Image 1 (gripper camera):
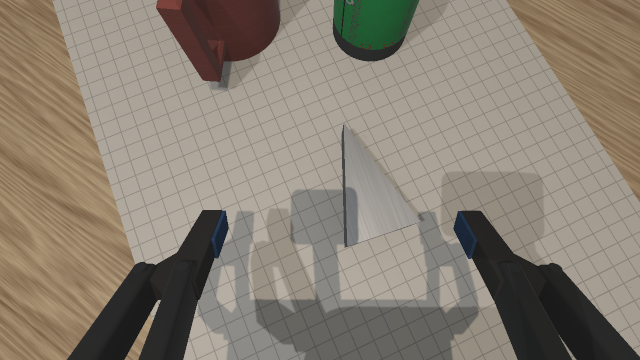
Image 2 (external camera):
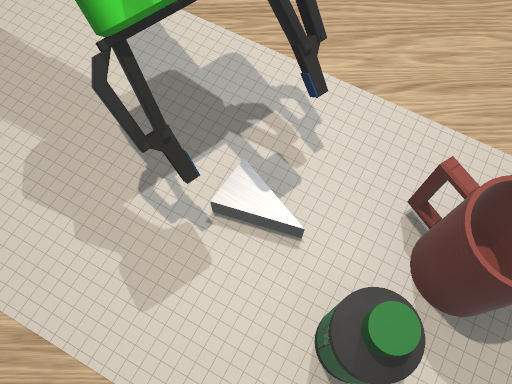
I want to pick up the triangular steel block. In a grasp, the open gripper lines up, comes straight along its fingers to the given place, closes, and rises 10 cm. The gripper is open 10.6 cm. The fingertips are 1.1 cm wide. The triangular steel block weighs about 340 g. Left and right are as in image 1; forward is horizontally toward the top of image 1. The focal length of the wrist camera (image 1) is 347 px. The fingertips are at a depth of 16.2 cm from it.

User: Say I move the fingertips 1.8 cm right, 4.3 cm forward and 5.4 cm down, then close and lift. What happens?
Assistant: It swings in the fingers, since they grip too far from its center of mass.

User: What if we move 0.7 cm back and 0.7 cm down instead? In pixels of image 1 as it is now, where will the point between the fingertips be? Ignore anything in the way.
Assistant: (340, 235)

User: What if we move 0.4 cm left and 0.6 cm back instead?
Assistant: (333, 232)
